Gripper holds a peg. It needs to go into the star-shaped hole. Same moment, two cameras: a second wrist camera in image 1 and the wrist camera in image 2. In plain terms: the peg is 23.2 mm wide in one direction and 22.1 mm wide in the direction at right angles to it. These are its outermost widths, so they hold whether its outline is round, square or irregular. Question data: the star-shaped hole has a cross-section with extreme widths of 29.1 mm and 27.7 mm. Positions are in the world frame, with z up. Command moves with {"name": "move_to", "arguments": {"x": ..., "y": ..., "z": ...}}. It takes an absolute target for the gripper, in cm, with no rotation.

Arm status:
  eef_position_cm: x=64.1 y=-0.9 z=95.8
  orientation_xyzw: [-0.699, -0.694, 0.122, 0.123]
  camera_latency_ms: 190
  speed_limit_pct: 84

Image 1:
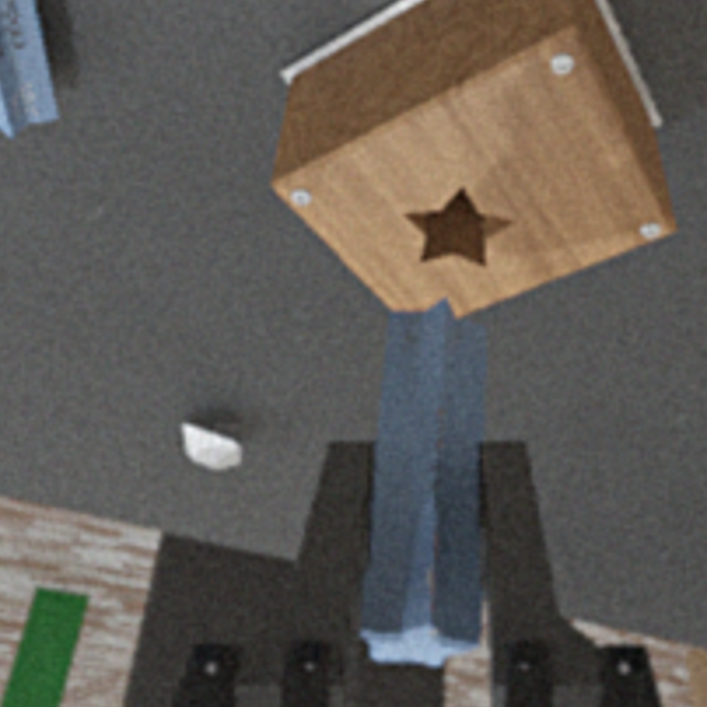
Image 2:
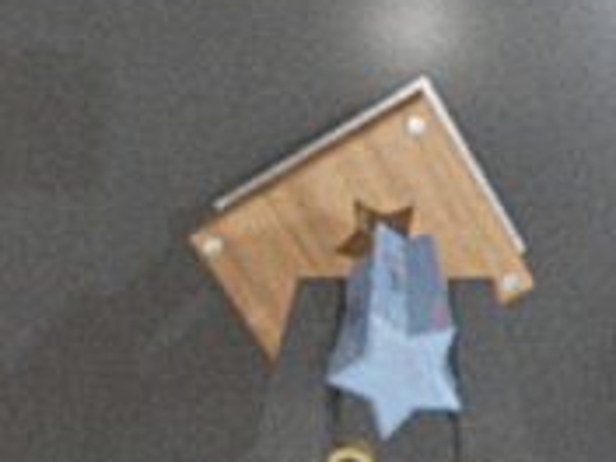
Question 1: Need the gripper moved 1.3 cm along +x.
{"name": "move_to", "arguments": {"x": 65.4, "y": -0.9, "z": 95.8}}
